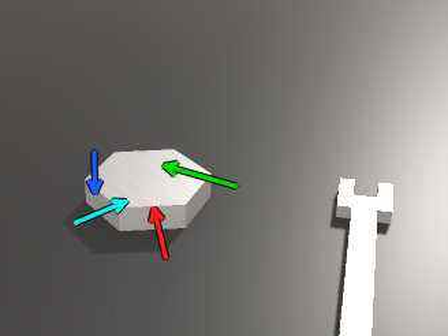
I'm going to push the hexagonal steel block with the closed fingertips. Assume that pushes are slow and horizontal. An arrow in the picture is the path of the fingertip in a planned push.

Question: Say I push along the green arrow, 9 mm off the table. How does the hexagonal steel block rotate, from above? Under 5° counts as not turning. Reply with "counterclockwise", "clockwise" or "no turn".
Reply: counterclockwise
